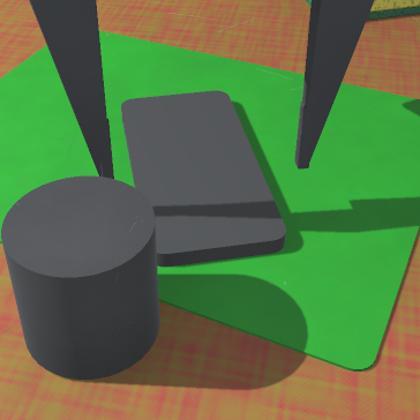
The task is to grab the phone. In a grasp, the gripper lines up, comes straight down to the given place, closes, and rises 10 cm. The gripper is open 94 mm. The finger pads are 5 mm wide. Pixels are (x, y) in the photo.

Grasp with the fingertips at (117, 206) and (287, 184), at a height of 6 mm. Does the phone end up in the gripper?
Yes
